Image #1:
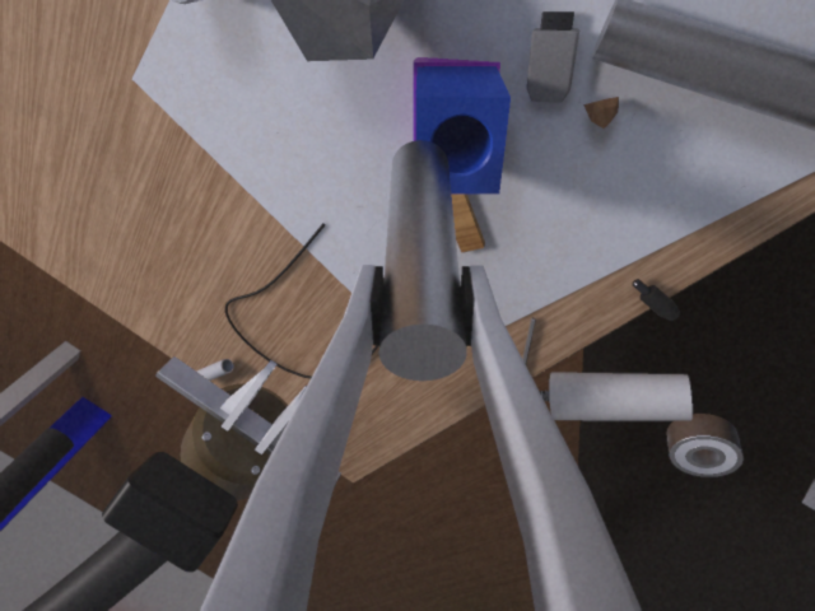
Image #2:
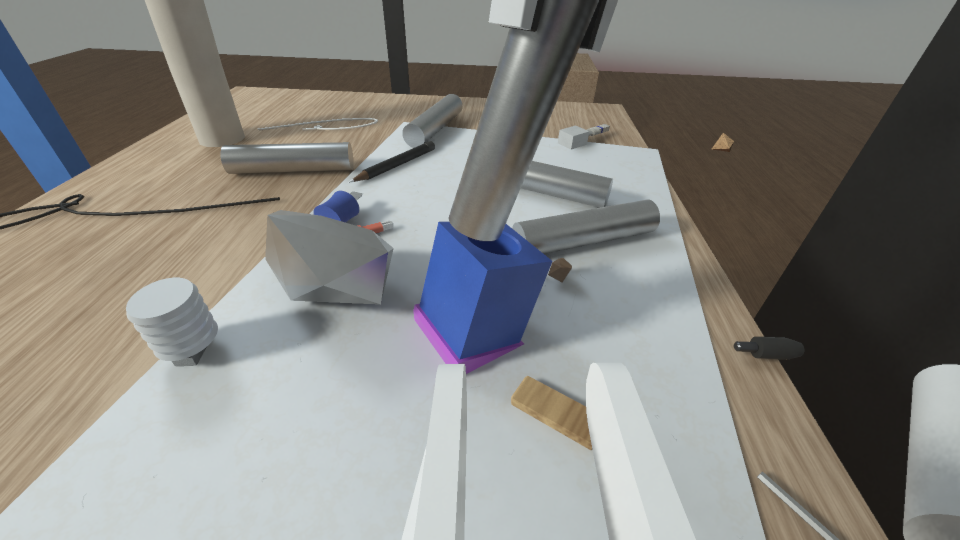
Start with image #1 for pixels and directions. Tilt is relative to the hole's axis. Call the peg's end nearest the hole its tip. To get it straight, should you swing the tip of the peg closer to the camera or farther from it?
farther

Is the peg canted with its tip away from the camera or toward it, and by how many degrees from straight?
Tip toward the camera, 6°

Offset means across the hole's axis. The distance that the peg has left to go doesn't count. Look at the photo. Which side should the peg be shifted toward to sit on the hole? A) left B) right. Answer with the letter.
B

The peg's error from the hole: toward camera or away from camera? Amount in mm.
Away from camera, 2.9 mm.

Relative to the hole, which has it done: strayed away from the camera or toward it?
away
